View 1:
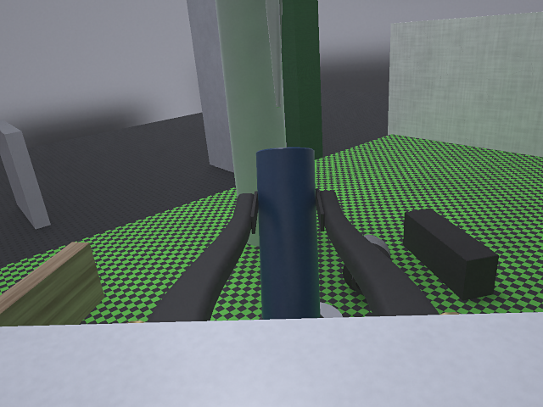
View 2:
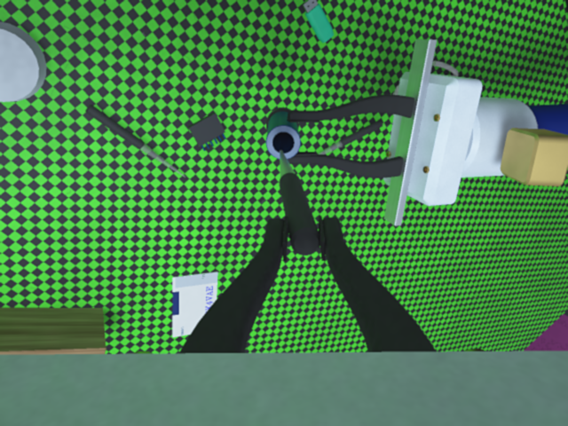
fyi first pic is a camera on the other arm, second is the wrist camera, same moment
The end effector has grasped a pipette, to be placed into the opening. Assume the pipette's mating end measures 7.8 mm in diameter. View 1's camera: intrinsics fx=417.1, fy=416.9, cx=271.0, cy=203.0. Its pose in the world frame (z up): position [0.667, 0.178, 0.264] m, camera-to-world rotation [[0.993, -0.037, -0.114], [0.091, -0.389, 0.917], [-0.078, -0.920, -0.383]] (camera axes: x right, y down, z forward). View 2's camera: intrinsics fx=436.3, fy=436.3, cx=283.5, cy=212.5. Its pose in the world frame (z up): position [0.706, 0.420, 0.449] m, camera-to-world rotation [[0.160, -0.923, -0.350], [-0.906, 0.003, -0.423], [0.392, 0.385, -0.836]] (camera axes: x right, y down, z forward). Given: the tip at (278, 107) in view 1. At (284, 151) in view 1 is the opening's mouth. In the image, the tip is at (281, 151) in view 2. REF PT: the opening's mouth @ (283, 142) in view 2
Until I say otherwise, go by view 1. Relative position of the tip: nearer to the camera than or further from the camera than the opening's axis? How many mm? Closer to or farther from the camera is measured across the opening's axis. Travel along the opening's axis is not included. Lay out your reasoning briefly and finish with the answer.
Tip at (278, 107), opening at (284, 151)
Gap along the axis ≈ 15.3 mm
Pushed straight in, it lands at (280, 151)
Its miss has a component of 0.4 px further from the camera
Scale that way ≈ 0.36 px/mm
Offset = 0.4 / 0.36 = 1.1 mm
Final answer: 1.1 mm further
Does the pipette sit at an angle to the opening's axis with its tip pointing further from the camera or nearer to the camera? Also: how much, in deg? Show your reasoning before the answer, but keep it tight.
Tip at (278, 107)
30 mm back along its center line: (274, 17)
If it were straight, that would be at (275, 19)
The difference has a component of 2.3 px nearer to the camera
At about 1.3 px/mm, that's 2.3 / 1.3 = 1.8 mm
Its back end leans asin(1.8 / 30) = 3° that way, so its tip points further from the camera
Final answer: 3° further
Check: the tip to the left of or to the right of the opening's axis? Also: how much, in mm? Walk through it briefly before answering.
Tip at (278, 107), opening at (284, 151)
Gap along the axis ≈ 15.3 mm
Pushed straight in, it lands at (280, 151)
Its miss has a component of 4.9 px to the left
Scale that way ≈ 2.93 px/mm
Offset = 4.9 / 2.93 = 1.7 mm
Final answer: 1.7 mm left
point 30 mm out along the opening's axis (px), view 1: (281, 63)
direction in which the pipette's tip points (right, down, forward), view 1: [0.05, 1.00, 0.06]
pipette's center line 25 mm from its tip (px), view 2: (284, 163)
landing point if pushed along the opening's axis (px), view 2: (280, 145)
